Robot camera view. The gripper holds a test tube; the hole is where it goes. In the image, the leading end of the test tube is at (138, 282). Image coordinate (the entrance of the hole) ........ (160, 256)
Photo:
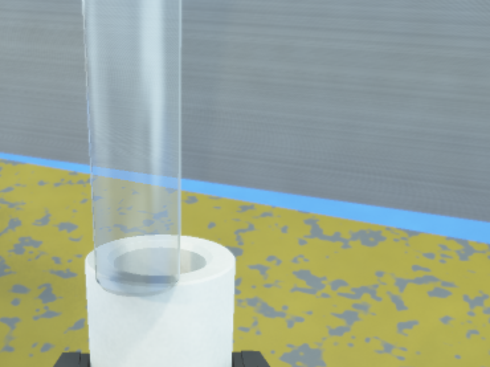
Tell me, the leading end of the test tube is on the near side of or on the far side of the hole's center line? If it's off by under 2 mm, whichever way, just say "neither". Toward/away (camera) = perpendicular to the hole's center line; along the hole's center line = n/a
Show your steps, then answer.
Tip at (138, 282), hole at (160, 256)
Gap along the axis ≈ 0.3 mm
Pushed straight in, it lands at (138, 283)
Its miss has a component of 26.8 px to the near side
Scale that way ≈ 2.05 px/mm
Offset = 26.8 / 2.05 = 13.1 mm
Final answer: near side
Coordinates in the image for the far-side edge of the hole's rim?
(159, 242)
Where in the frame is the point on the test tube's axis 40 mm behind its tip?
(132, 16)
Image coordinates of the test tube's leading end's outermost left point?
(100, 282)
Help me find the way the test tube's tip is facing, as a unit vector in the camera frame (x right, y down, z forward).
[0.01, 0.93, 0.36]
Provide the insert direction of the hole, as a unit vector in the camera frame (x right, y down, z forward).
[0.01, 0.93, 0.36]
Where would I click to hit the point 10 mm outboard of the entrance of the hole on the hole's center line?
(159, 202)
